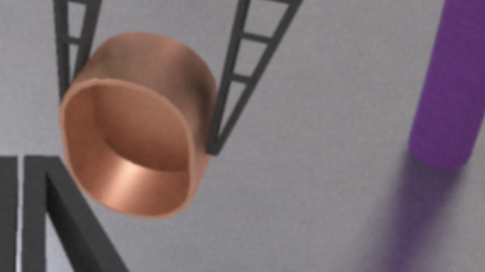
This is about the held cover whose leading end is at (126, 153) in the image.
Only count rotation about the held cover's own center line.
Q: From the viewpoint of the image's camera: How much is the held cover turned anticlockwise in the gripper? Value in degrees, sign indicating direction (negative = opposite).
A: 5
